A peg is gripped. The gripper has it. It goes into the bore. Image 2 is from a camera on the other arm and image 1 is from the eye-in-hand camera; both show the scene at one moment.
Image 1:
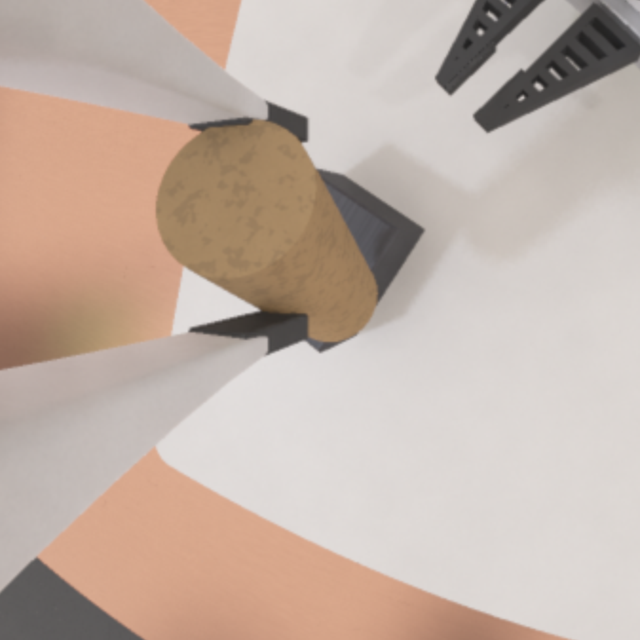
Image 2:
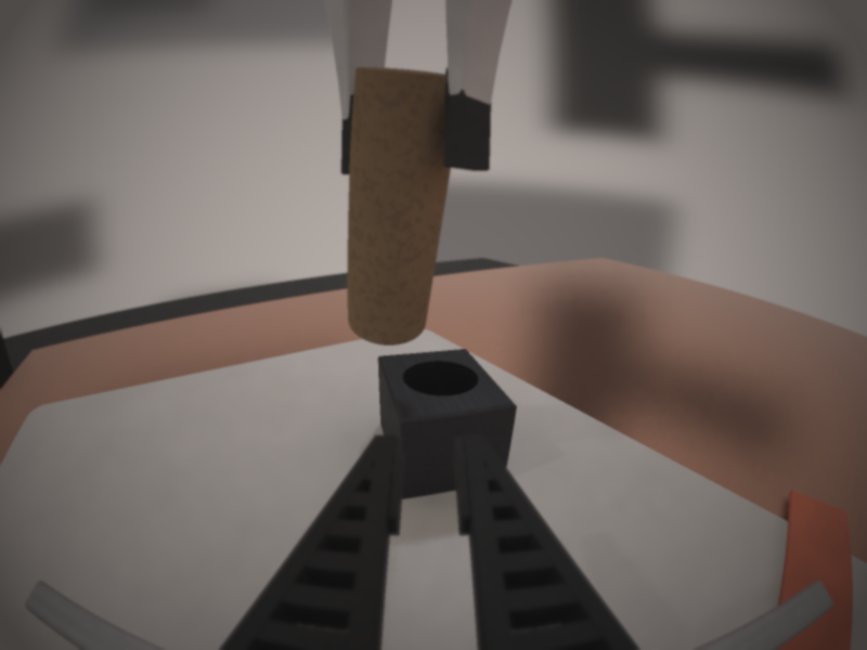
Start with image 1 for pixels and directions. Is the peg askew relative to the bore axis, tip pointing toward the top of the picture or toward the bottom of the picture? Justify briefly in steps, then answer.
Tip at (331,295)
50 mm back along its center line: (288,252)
If it were straight, that would be at (244,319)
The difference has a component of 58.2 px toward the top of the picture
At about 4.35 px/mm, that's 58.2 / 4.35 = 13.4 mm
Its rear end leans asin(13.4 / 50) = 16° that way, so its tip points toward the bottom of the picture
So: Down
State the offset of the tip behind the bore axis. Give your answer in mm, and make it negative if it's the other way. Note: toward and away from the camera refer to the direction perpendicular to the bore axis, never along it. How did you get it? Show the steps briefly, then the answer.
Image 1: tip at (331,295), bore at (310,259)
Image 2: tip at (387,318), bore at (440,376)
Let g be the gap along the axis, d the offset away from image 1's camera, and s the offset downward in image 1
s ≈ 13.4 mm
In image 1 it looks -5.3 mm out along the axis: 0.44 g + 0.9 d - 0.07 s = -5.3
In image 2 it looks 20.8 mm out along the axis: 0.89 g + 0.41 d + 0.21 s = 20.8
Solving: g = 29.0 mm, d = -19.0 mm
So: -19.0
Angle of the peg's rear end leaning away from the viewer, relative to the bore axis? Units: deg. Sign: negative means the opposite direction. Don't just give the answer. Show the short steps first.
Tip at (331,295)
50 mm back along its center line: (288,252)
If it were straight, that would be at (244,319)
The difference has a component of 47.2 px toward the viewer
At about 3.73 px/mm, that's 47.2 / 3.73 = 12.7 mm
Its rear end leans asin(12.7 / 50) = 15° that way, so its tip points away from the viewer
So: -15
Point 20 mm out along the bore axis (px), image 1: (284,262)
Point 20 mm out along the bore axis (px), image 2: (442,332)
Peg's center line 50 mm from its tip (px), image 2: (397,189)
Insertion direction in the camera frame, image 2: [-0.02, 0.94, 0.34]
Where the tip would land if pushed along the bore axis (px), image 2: (388,386)
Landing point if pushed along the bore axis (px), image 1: (363,286)
